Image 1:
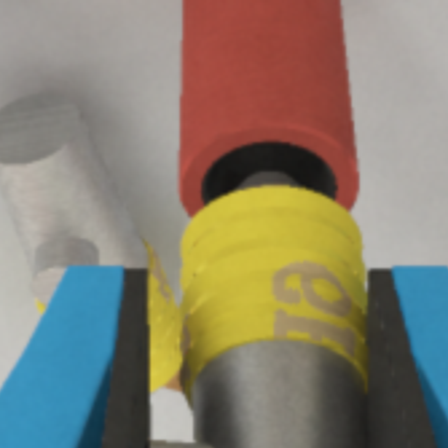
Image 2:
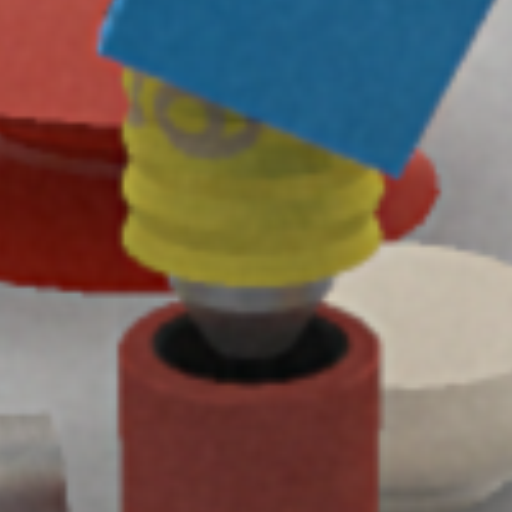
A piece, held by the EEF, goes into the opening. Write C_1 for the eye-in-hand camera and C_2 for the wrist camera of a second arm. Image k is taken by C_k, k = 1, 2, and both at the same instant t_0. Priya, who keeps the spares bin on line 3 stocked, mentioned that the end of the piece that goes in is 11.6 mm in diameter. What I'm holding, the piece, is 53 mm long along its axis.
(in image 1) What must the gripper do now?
It's lined up and straight, so guide it straight in.
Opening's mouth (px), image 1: [269, 190]
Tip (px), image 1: [269, 191]
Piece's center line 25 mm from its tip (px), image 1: [278, 392]
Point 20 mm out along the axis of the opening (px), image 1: [275, 346]
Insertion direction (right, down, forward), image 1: [0.00, -0.67, 0.74]
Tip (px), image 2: [251, 340]
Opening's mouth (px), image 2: [250, 342]
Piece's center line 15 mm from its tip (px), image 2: [253, 139]
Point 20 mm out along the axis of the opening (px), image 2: [254, 71]
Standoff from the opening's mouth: 0 mm
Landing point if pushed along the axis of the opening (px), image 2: [250, 342]
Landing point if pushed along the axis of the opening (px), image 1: [269, 190]
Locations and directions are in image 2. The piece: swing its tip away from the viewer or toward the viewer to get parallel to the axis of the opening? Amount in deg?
0 deg
